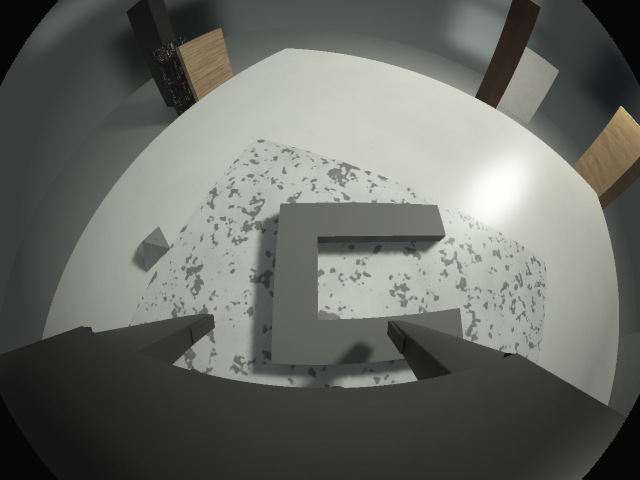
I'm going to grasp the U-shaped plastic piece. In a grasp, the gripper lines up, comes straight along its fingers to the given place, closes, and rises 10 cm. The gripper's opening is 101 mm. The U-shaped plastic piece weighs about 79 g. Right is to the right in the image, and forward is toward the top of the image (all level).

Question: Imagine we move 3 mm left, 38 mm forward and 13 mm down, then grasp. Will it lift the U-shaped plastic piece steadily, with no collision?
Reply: Yes

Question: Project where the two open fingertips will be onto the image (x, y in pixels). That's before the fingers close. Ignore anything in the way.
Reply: [225, 268] and [373, 271]

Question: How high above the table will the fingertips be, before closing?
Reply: 7 mm
